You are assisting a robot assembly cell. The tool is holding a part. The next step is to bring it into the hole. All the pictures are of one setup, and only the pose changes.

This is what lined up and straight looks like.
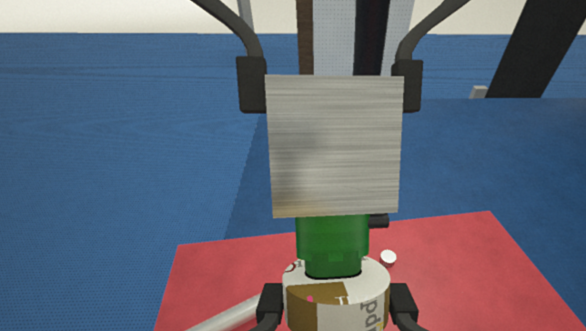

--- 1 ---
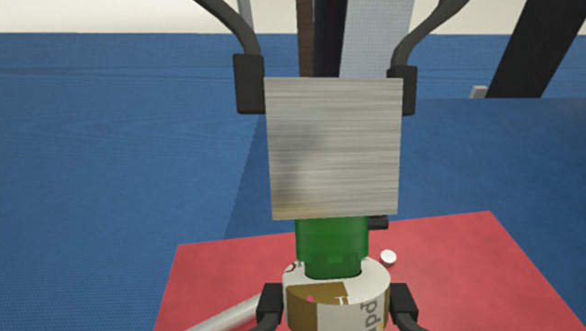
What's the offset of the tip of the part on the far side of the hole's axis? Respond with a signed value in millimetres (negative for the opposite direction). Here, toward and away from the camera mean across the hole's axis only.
-0.1
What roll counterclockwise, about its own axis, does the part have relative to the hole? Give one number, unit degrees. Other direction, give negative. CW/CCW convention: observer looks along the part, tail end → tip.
0
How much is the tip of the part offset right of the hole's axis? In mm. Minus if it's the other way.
-0.1
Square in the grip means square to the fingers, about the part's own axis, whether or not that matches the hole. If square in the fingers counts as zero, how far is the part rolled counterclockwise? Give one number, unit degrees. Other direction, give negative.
-9
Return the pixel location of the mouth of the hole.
[333, 271]
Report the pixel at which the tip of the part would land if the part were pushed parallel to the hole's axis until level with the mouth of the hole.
[332, 271]

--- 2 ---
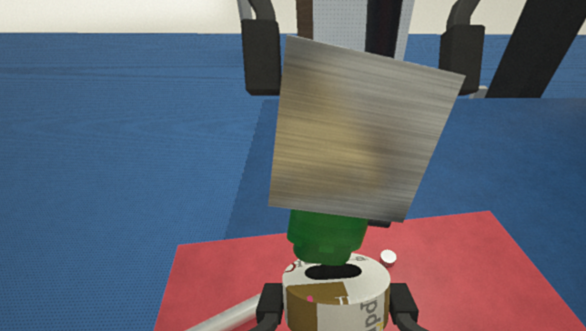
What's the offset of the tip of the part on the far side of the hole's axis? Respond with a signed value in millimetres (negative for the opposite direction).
-0.8
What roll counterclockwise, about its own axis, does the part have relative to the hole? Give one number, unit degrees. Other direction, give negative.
-1
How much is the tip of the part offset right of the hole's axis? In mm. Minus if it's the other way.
-4.4
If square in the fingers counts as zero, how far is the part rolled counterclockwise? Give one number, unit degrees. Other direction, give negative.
-2
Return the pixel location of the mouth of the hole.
[333, 271]
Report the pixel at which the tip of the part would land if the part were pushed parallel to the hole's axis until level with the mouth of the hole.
[321, 272]

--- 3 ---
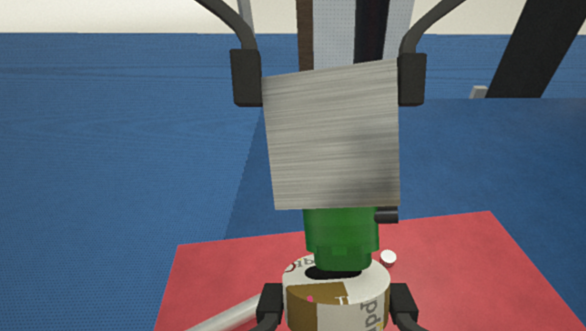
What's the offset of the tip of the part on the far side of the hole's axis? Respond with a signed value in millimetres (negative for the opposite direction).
-0.4
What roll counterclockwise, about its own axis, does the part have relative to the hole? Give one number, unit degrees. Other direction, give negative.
-18
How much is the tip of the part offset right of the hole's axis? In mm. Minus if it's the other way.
+3.7
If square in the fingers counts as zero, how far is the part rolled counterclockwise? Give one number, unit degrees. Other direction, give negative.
-18
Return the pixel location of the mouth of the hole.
[333, 271]
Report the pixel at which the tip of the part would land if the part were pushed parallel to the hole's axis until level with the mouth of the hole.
[342, 271]

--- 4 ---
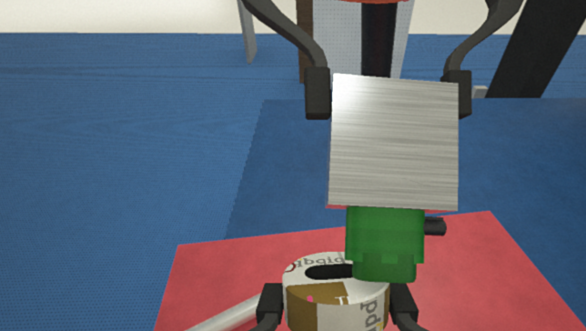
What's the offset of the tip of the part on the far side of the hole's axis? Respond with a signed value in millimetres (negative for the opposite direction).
-8.6
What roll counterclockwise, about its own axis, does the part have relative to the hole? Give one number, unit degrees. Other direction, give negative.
-4
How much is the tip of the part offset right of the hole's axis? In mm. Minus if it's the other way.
+17.9
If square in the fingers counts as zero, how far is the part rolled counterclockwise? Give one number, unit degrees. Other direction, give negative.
-3
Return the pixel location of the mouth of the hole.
[333, 271]
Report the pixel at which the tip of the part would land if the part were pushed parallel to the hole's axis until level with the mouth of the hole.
[383, 285]

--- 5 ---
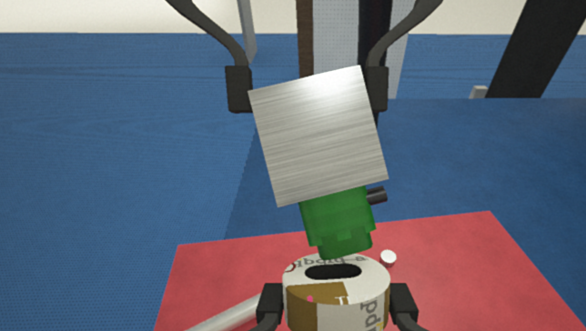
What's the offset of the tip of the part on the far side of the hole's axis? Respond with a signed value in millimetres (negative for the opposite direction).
+5.0
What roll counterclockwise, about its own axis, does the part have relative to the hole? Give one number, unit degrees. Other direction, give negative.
-2
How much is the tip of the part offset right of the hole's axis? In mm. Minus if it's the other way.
+5.2
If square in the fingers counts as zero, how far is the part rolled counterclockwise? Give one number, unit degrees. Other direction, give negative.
-1
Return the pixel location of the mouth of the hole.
[333, 271]
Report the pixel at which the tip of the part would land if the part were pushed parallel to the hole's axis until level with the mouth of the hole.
[346, 265]
